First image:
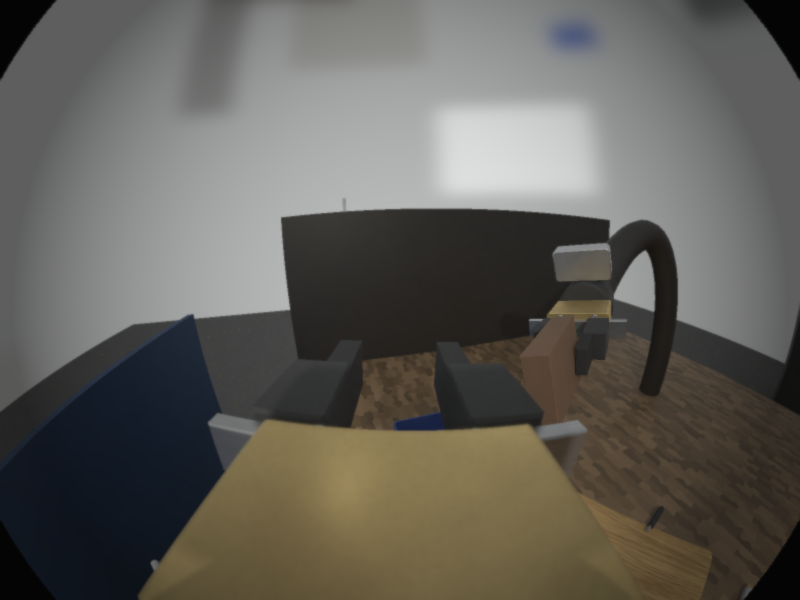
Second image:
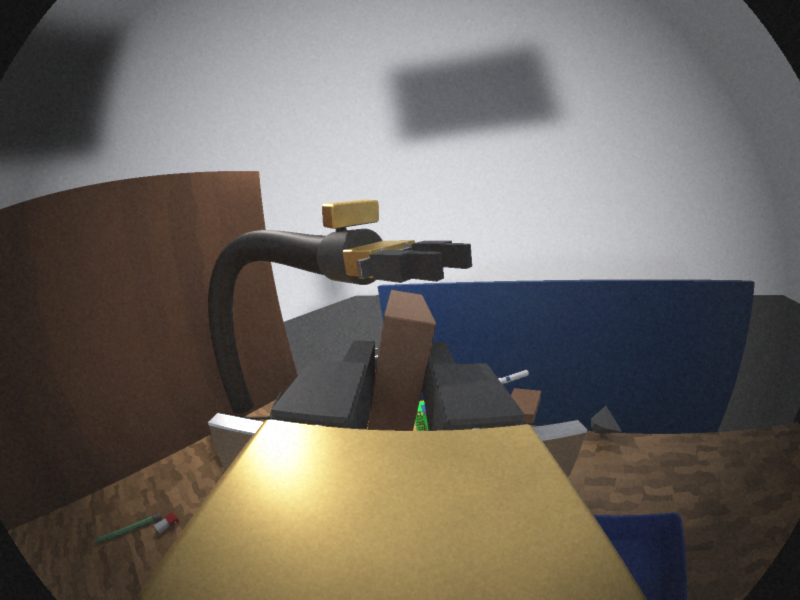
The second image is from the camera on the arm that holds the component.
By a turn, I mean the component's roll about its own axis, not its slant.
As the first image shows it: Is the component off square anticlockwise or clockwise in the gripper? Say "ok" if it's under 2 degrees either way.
Anticlockwise

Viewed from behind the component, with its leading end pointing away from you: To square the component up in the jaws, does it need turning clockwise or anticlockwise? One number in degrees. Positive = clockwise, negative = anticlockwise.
-8

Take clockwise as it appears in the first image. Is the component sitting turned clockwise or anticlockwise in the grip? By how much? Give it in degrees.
8 degrees anticlockwise
